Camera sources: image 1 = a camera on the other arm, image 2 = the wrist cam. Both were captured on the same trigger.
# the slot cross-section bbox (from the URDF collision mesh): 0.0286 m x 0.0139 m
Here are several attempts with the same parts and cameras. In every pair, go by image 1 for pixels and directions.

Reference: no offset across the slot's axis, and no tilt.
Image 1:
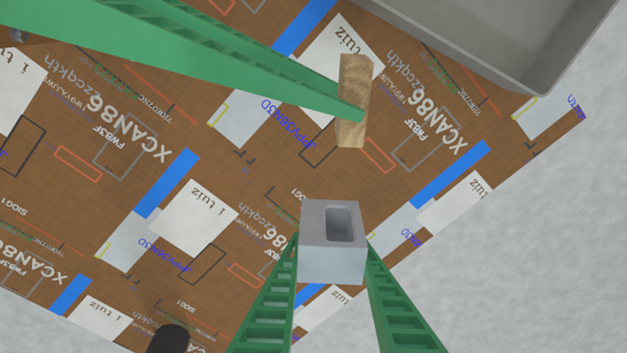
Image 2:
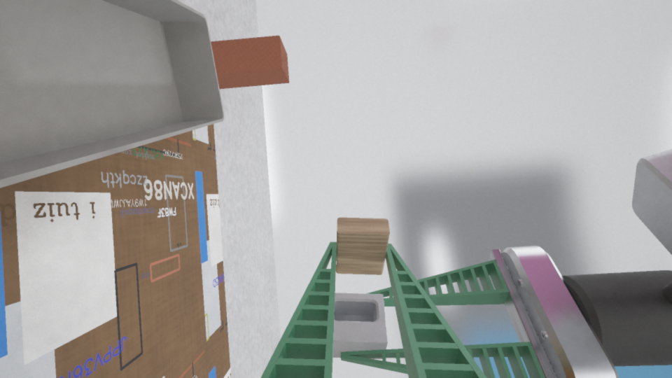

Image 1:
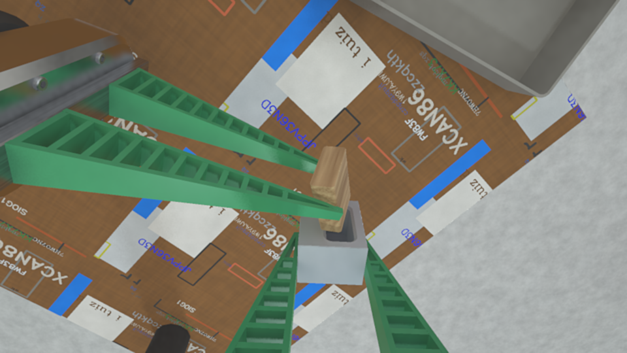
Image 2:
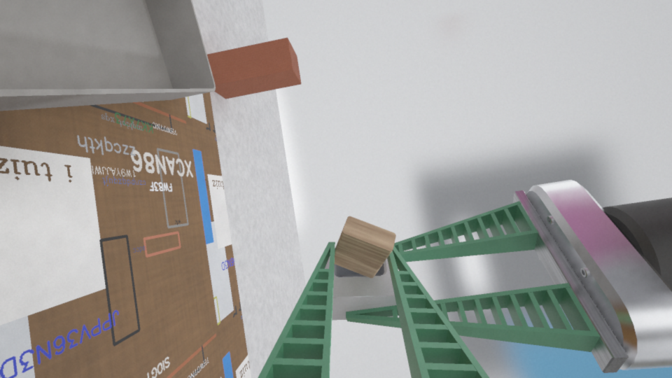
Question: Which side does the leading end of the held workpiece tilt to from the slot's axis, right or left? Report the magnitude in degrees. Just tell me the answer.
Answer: right, 9 deg

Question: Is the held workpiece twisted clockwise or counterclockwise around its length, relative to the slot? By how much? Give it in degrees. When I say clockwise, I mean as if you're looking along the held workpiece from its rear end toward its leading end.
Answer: clockwise, 16 deg

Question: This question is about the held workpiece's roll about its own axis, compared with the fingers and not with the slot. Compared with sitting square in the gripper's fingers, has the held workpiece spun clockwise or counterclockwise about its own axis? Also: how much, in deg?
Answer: clockwise, 16 deg

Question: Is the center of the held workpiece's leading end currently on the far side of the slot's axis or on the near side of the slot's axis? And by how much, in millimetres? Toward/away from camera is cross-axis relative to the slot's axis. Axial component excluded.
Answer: far side, 2.3 mm

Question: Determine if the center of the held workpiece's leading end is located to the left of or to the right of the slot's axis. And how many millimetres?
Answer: left, 2.1 mm

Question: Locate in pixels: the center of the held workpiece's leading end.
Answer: (336, 210)

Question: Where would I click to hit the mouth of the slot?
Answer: (339, 221)

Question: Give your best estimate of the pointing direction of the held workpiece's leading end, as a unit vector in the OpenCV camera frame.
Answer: [0.15, 0.70, 0.70]

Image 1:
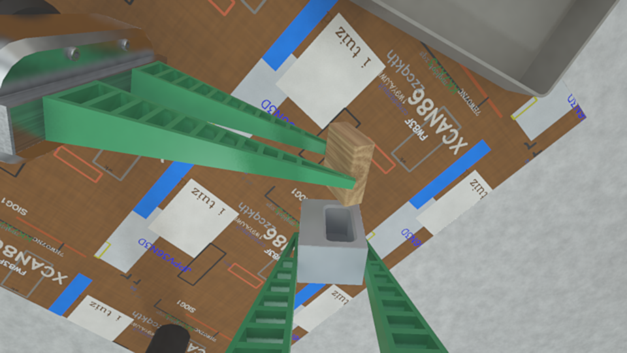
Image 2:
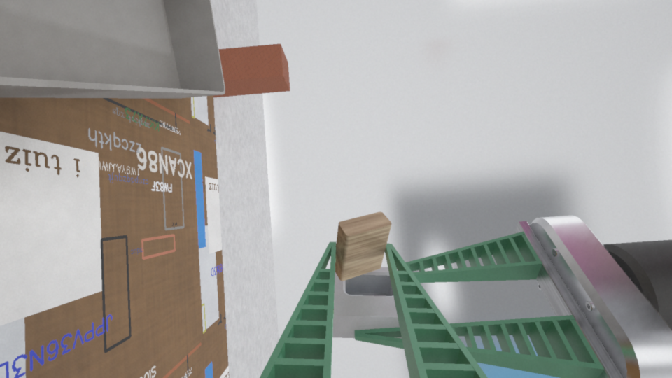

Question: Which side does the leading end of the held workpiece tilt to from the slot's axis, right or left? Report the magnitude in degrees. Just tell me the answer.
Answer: left, 4 deg

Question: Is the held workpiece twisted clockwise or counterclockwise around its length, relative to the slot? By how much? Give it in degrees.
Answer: counterclockwise, 26 deg

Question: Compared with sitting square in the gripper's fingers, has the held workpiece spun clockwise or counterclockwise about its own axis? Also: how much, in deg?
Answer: counterclockwise, 26 deg

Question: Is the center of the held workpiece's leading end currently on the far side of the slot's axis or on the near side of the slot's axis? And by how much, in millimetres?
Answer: far side, 8.1 mm

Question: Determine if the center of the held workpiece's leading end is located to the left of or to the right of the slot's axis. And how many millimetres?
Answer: left, 0.7 mm

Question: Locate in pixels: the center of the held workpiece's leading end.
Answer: (340, 190)

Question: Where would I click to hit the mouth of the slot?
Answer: (339, 221)

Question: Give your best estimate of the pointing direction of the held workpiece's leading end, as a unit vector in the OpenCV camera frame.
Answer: [-0.10, 0.84, 0.54]

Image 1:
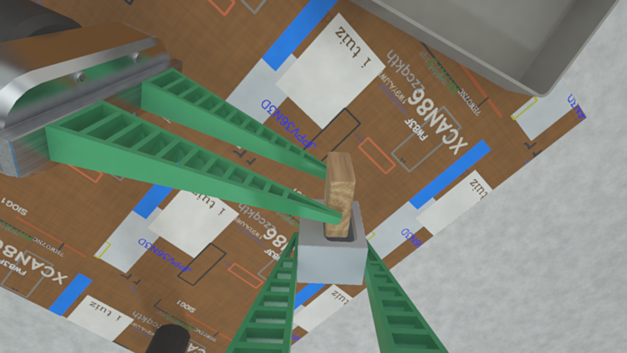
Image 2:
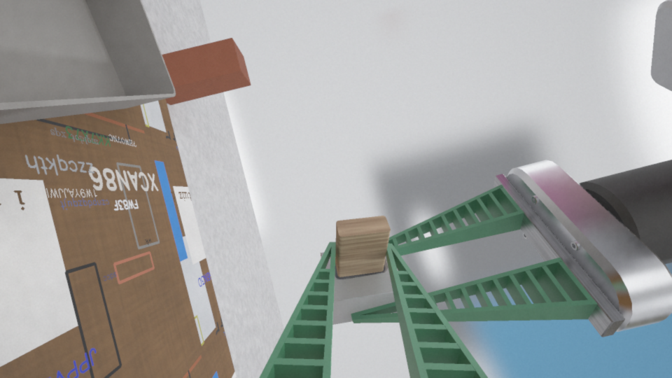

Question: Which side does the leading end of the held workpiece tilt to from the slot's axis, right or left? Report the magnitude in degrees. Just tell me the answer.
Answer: left, 1 deg

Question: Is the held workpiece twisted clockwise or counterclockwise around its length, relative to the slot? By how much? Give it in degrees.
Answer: counterclockwise, 2 deg

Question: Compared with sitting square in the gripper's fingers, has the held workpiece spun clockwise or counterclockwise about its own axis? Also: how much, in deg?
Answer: counterclockwise, 11 deg

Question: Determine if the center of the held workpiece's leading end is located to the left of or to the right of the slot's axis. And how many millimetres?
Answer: left, 2.3 mm

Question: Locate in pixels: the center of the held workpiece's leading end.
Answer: (334, 219)

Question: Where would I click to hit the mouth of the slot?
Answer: (339, 221)

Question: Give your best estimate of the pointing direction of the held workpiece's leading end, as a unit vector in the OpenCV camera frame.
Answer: [-0.04, 0.83, 0.56]
